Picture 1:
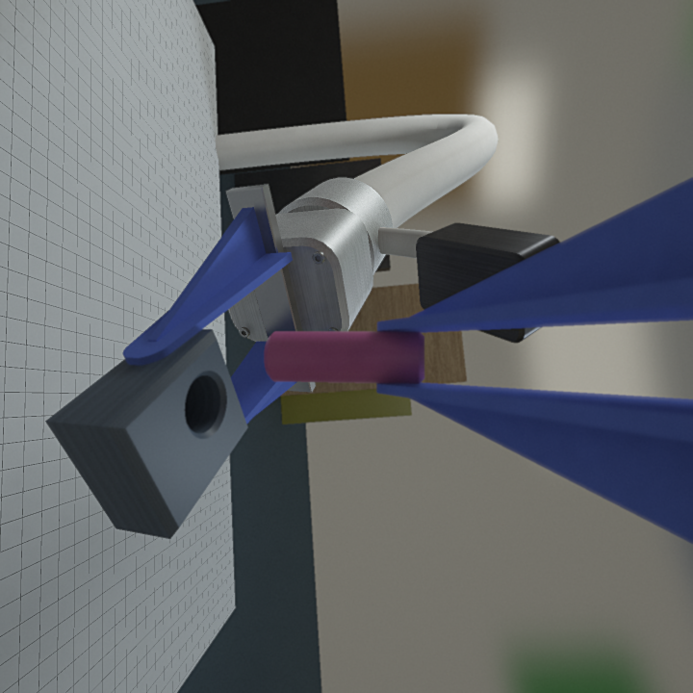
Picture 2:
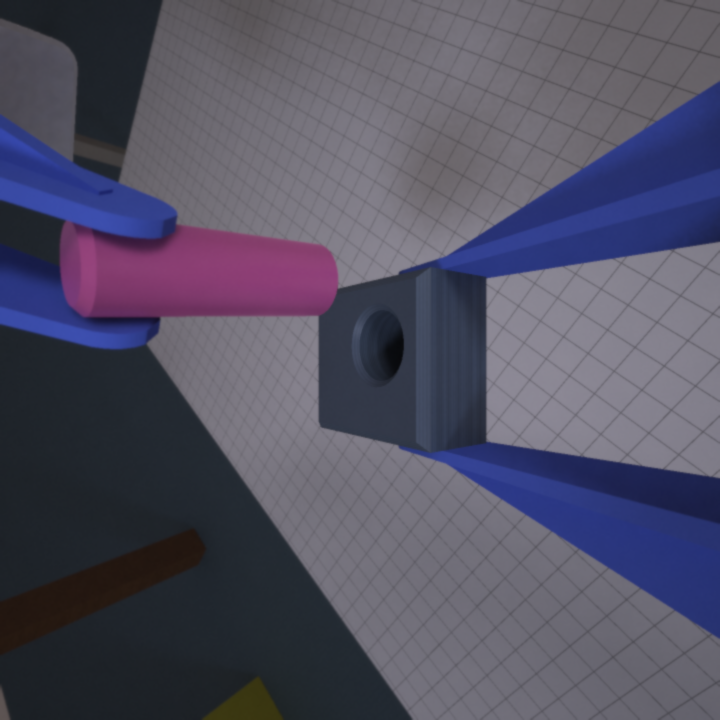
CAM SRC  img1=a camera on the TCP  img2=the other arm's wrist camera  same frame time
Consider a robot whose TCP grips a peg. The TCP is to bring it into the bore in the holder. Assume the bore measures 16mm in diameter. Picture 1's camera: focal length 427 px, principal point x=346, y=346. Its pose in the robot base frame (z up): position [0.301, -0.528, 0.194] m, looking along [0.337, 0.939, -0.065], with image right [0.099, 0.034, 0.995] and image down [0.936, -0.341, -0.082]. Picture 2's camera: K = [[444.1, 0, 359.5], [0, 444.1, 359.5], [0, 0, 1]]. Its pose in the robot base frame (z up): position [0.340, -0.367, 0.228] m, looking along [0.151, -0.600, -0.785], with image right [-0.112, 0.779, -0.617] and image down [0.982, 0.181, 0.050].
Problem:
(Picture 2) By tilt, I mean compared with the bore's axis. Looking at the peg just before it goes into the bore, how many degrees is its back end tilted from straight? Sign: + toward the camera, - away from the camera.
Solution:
+8°

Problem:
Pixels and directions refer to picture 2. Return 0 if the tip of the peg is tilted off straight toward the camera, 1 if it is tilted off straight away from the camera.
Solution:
1

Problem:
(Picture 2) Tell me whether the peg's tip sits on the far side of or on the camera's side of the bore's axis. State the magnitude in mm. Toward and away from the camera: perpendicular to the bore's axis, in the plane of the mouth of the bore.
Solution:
Camera's side, 6.0 mm

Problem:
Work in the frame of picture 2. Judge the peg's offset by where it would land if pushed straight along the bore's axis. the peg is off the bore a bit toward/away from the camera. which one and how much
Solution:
toward, 6.0 mm
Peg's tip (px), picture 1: x=271, y=356
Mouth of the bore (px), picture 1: x=207, y=404
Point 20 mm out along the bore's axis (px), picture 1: x=272, y=408
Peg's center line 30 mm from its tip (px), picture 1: x=386, y=357
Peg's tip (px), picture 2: x=319, y=280
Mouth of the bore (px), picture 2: x=375, y=345
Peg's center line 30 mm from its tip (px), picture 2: x=149, y=269
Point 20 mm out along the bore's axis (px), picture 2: x=296, y=343
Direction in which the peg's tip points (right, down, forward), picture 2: [0.71, -0.07, 0.70]
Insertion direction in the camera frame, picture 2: [0.80, 0.00, 0.60]
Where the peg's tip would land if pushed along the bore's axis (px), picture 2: x=398, y=290
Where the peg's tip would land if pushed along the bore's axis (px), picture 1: x=209, y=355
